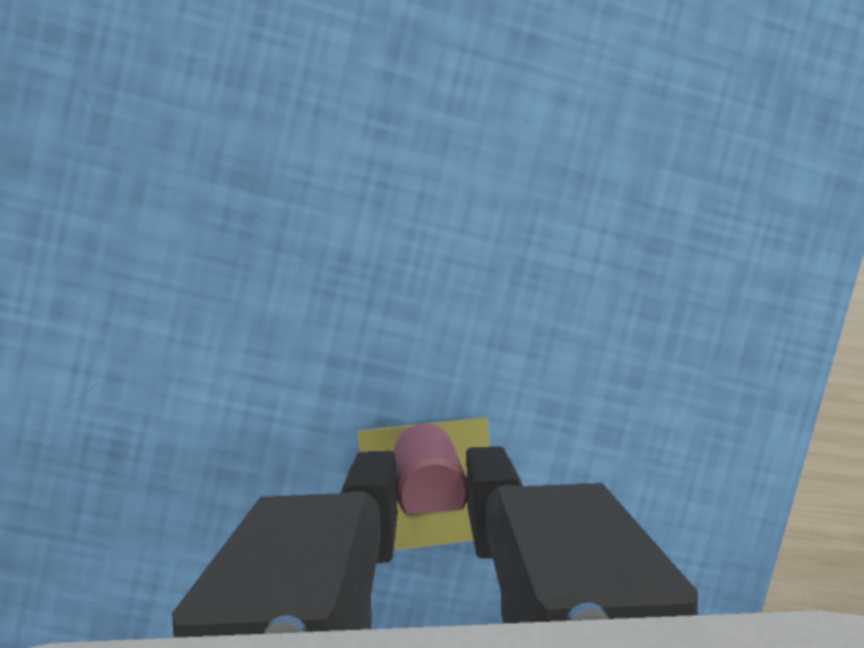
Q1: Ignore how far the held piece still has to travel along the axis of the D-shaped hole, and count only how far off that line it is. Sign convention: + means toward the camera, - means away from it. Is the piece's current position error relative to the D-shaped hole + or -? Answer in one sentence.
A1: The error is +.
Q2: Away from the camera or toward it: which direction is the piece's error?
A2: Toward the camera.
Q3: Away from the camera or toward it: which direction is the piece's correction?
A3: Away from the camera.
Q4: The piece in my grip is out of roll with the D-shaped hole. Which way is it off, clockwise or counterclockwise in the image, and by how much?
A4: Clockwise, by 3°.
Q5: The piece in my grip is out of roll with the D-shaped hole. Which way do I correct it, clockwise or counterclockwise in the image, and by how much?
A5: Counterclockwise, by 3°.
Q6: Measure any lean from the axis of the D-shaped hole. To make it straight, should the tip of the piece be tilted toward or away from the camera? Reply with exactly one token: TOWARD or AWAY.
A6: AWAY
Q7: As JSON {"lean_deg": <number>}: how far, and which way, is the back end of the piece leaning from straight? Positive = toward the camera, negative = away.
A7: {"lean_deg": -4}
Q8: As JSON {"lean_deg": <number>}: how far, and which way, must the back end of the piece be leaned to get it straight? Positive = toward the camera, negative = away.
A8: {"lean_deg": 4}
